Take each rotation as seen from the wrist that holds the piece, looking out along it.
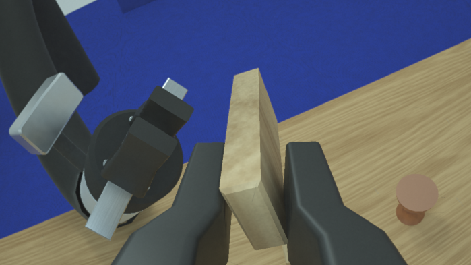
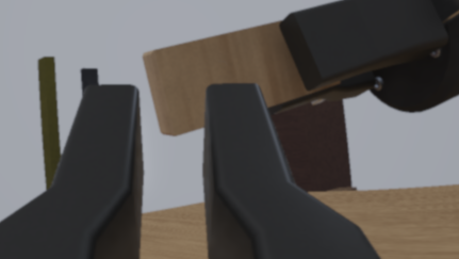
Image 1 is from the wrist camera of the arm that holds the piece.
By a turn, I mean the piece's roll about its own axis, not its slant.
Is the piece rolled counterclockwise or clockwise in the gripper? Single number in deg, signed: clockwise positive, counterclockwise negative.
-18
